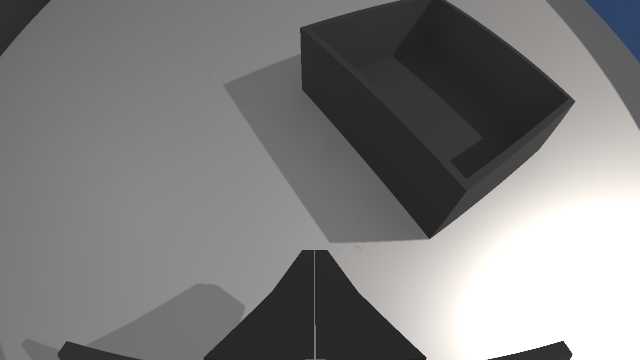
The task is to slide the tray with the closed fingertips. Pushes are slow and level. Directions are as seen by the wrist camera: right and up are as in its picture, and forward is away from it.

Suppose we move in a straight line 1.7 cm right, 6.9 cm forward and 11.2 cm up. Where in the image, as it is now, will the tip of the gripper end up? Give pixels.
(345, 43)

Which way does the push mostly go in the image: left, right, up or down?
up

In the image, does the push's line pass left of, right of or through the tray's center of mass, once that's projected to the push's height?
Left of it

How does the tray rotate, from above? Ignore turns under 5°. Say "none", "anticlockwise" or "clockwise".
clockwise

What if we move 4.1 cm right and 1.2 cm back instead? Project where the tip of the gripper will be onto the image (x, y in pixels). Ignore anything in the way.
(438, 274)

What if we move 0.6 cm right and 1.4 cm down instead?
(331, 304)
